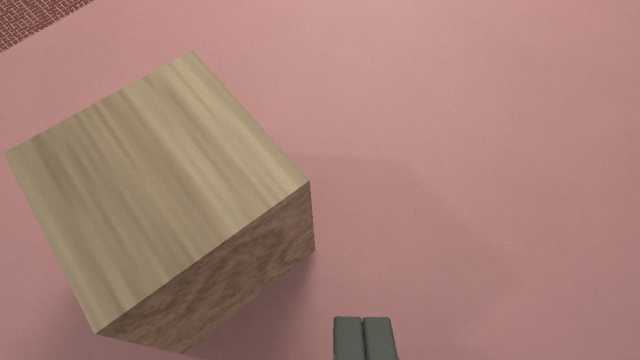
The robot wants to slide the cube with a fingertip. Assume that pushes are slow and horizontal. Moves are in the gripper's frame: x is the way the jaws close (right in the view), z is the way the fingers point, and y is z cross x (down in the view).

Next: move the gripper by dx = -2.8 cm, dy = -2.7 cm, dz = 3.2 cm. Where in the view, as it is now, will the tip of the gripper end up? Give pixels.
(275, 196)

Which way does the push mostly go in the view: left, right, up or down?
up

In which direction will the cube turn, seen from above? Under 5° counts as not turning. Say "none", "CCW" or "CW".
CCW

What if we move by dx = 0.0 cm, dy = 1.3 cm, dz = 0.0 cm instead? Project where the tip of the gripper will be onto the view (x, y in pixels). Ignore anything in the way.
(361, 359)

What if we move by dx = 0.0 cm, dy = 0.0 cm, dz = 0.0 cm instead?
(361, 326)
